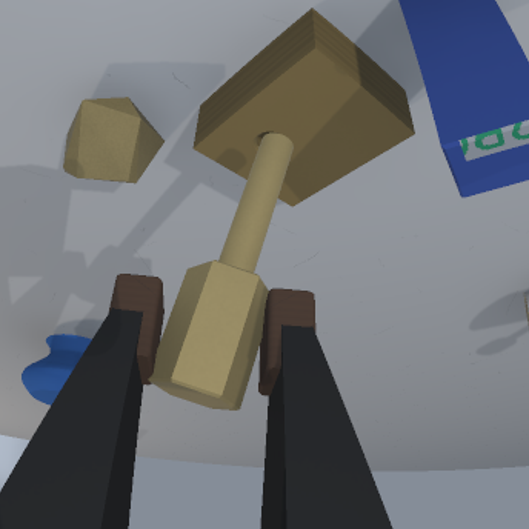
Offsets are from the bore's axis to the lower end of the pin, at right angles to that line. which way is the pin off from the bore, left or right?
right
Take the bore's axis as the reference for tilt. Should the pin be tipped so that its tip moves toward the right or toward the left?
Its tip should move toward the left.
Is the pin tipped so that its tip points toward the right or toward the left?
Its tip points toward the right.
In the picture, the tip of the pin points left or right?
right
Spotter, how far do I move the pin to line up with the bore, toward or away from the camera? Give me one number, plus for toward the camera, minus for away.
-14.5 mm
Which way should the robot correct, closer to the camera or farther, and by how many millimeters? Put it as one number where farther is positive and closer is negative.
+14.5 mm
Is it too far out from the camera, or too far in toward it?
Too far in toward the camera, 14.5 mm.
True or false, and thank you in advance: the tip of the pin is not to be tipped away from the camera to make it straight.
False
